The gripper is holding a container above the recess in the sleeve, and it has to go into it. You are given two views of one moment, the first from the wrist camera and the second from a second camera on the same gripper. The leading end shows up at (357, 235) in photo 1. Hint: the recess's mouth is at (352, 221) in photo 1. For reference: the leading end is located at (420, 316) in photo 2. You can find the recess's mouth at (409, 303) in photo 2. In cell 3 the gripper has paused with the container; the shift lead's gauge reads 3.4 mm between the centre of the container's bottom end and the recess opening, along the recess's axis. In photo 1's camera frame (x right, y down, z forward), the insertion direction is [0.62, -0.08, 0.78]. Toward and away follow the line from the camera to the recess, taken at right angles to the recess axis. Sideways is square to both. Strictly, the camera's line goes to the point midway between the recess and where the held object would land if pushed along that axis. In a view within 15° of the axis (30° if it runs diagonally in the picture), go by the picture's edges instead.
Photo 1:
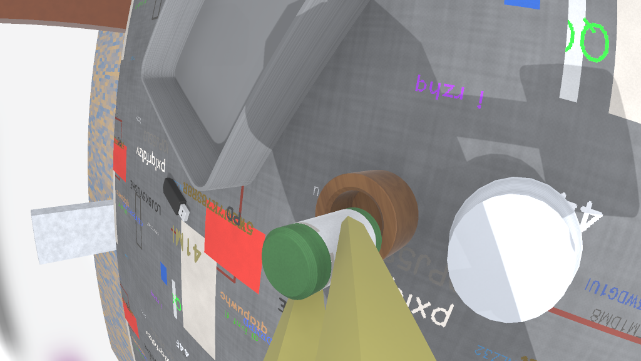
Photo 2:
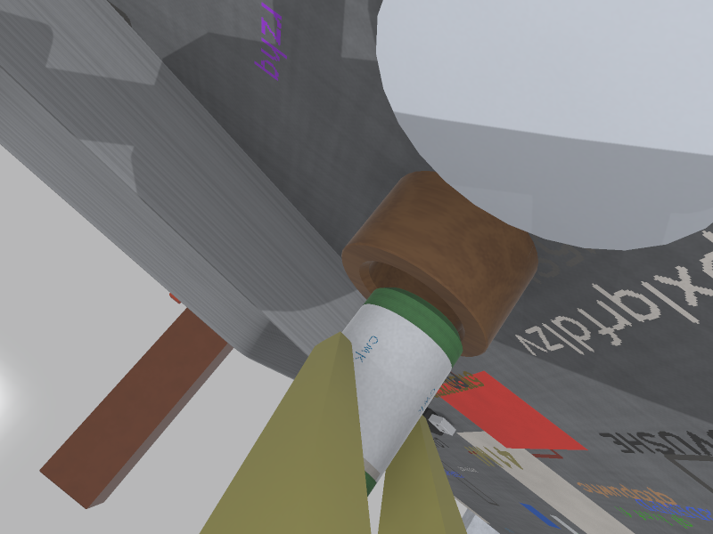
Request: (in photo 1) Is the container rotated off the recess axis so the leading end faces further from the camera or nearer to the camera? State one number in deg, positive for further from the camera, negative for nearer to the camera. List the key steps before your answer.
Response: Leading end at (357, 235)
30 mm back along its center line: (315, 253)
If it were straight, that would be at (315, 253)
The difference has a component of 0.0 px further from the camera
At about 1.95 px/mm, that's 0.0 / 1.95 = 0.0 mm
Its rear end leans asin(0.0 / 30) = 0° that way
Answer: 0
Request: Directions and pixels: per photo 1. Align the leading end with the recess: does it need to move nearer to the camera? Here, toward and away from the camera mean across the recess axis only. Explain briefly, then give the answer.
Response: Photo 1: leading end at (357, 235), recess at (352, 221)
Photo 2: leading end at (420, 316), recess at (409, 303)
Let g be the gap along the axis, d the offset away from photo 1's camera, and s the offset downward in photo 1
s ≈ 6.7 mm
In photo 1 it looks -0.3 mm out along the axis: 0.57 g + 0.82 d - 0.03 s = -0.3
In photo 2 it looks 1.2 mm out along the axis: 0.94 g + 0.28 d - 0.2 s = 1.2
Solving: g = 3.5 mm, d = -2.5 mm
Answer: No
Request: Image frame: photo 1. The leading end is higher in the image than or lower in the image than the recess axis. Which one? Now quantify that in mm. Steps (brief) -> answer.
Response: Leading end at (357, 235), recess at (352, 221)
Gap along the axis ≈ 3.4 mm
Pushed straight in, it lands at (361, 233)
Its miss has a component of 14.6 px toward the bottom of the picture
Scale that way ≈ 2.18 px/mm
Offset = 14.6 / 2.18 = 6.7 mm
Answer: 6.7 mm lower
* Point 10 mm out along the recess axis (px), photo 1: (340, 226)
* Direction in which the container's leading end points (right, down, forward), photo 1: [0.62, -0.08, 0.78]
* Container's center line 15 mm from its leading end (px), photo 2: (386, 365)
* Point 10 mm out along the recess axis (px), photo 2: (388, 333)
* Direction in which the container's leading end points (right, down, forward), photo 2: [0.58, -0.74, 0.34]
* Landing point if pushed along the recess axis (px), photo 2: (428, 306)
